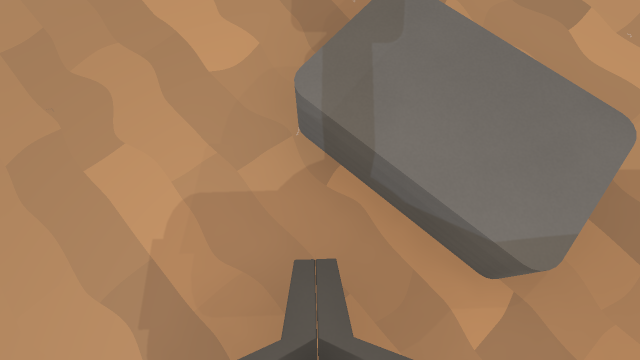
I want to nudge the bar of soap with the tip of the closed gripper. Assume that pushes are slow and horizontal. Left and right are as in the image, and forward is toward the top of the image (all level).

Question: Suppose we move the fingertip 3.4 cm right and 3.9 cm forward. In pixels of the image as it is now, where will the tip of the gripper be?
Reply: [424, 157]

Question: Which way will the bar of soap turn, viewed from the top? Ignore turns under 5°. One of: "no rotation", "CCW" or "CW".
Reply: no rotation
